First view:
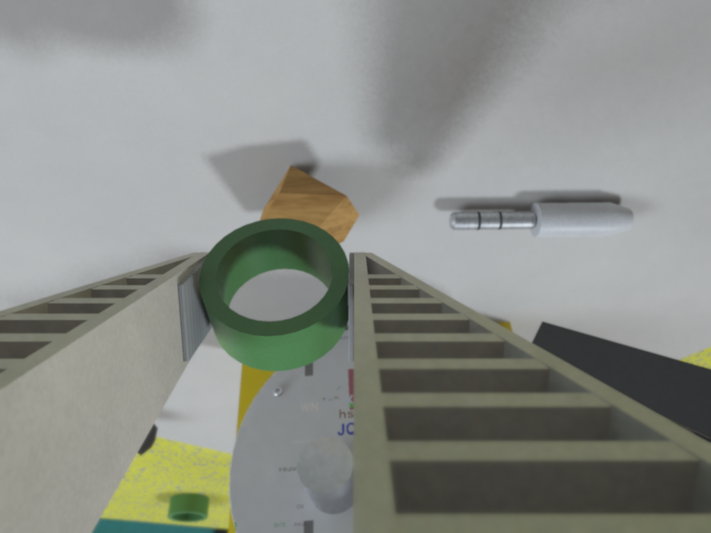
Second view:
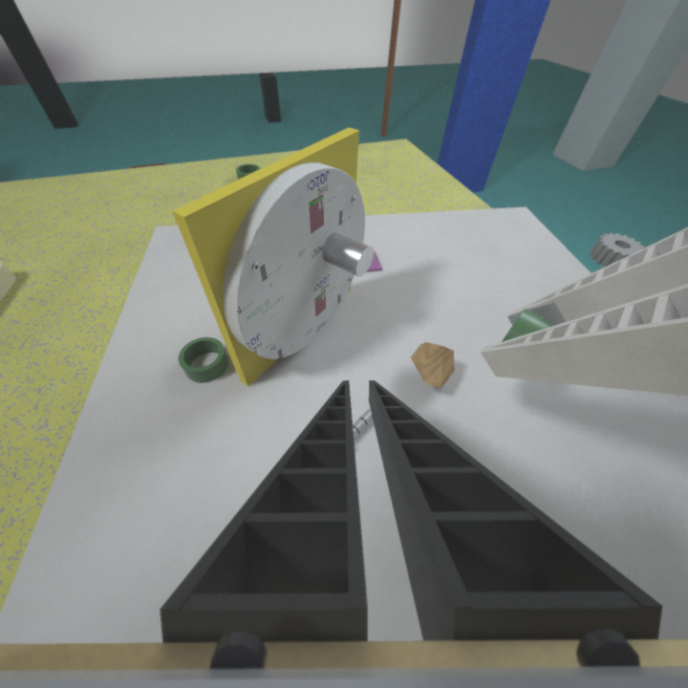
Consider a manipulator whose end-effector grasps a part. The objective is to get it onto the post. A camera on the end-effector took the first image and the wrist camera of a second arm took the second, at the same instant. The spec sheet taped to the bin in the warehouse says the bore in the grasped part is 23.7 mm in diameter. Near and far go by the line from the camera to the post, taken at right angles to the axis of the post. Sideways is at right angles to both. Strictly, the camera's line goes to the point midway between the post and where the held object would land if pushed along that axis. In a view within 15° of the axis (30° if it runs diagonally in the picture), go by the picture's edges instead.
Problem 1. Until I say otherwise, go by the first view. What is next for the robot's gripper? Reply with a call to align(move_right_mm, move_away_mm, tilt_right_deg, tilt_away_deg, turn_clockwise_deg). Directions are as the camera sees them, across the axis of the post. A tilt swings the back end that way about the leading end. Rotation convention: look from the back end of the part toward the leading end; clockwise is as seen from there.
align(-3.4, -2.8, -5, 1, 0)
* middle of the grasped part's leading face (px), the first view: [281, 310]
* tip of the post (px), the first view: [325, 464]
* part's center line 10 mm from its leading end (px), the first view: [276, 283]
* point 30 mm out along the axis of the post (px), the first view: [312, 431]
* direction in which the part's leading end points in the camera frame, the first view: [0.00, 0.63, 0.78]
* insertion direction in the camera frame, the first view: [0.09, 0.61, 0.79]
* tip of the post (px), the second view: [365, 261]
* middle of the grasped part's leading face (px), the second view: [507, 333]
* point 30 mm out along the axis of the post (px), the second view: [408, 280]
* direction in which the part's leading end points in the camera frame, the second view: [-0.76, -0.52, 0.39]
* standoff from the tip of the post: 90.4 mm
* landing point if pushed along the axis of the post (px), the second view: [362, 268]
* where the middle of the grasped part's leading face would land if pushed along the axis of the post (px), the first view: [331, 453]
